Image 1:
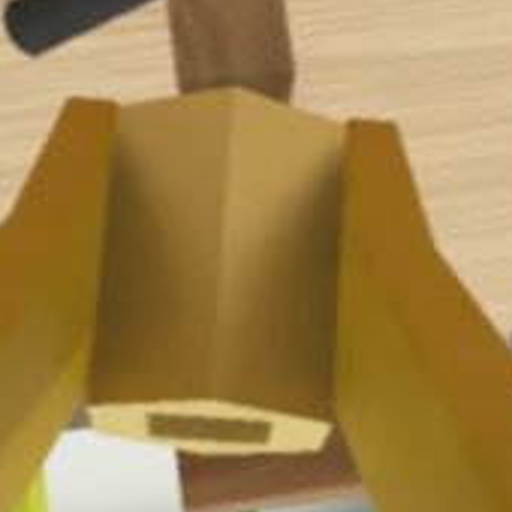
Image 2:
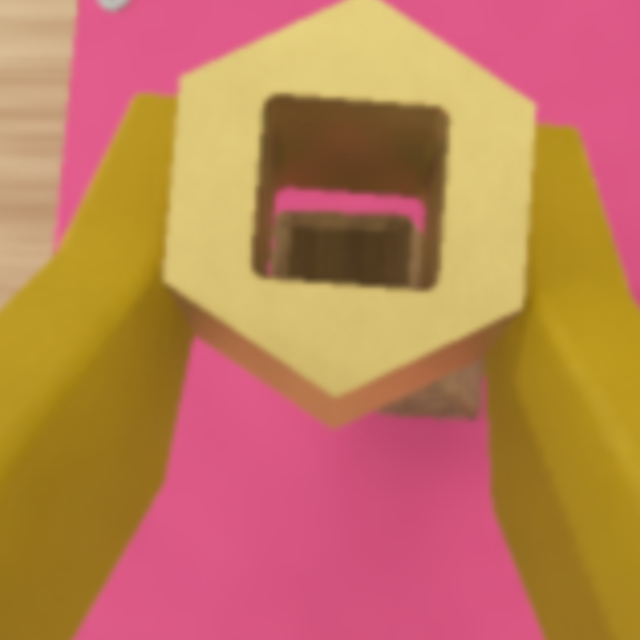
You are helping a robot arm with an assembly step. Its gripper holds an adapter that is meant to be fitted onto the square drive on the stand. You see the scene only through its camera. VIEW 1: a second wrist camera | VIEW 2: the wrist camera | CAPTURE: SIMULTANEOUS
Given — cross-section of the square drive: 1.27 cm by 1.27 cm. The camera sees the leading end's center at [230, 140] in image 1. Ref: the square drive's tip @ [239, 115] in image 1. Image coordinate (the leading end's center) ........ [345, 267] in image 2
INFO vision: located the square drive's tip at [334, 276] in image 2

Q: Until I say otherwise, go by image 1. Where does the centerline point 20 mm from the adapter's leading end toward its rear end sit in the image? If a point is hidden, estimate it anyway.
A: [217, 310]
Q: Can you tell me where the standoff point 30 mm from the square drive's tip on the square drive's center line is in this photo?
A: [278, 372]
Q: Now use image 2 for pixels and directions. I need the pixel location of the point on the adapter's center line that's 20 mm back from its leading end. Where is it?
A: [348, 226]
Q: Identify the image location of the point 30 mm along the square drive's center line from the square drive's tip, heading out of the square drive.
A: [253, 202]
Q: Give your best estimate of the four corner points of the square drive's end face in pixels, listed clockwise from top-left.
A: [281, 217], [396, 221], [388, 338], [272, 332]
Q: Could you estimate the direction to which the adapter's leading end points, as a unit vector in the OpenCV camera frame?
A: [-0.02, 0.10, 0.99]
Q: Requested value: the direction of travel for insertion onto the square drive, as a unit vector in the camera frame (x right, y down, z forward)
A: [0.18, 0.13, 0.98]
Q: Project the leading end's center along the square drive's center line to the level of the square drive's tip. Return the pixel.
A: [351, 273]
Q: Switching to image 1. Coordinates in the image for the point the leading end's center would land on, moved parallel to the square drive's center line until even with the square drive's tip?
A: [226, 118]
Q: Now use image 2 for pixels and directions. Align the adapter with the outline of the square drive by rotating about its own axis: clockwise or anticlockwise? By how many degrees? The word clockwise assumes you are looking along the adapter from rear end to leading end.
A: 0 deg
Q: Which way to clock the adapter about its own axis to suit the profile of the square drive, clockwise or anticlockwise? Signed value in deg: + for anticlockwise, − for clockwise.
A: 0
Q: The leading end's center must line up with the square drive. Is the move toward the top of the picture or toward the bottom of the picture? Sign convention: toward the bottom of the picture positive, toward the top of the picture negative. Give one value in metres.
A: 0.0003
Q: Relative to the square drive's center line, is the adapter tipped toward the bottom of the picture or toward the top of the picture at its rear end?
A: down
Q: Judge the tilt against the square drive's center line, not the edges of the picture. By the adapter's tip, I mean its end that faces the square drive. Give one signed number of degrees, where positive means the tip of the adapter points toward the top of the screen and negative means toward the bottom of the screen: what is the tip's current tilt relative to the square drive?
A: 2
